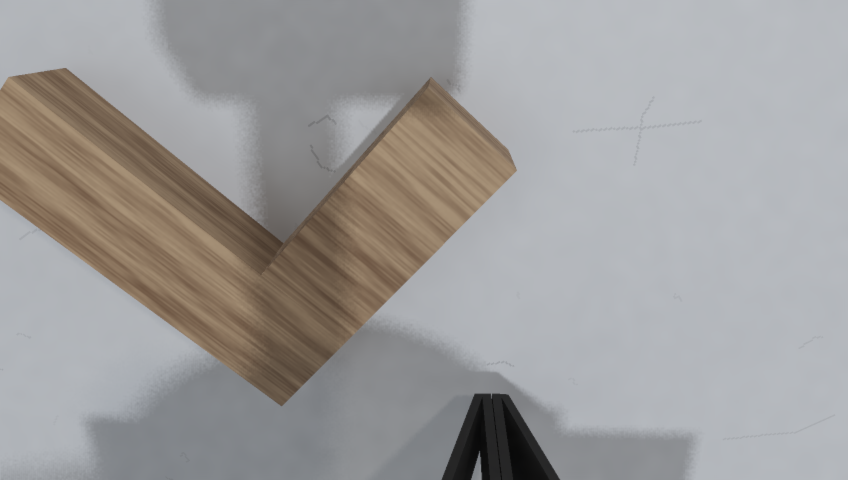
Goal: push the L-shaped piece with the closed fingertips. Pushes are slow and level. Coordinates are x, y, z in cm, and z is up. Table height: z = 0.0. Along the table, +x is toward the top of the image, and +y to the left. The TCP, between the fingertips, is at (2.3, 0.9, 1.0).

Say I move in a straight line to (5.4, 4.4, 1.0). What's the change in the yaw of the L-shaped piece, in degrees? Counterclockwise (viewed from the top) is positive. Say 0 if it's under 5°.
0

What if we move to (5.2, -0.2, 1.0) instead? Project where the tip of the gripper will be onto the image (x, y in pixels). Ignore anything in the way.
(555, 291)
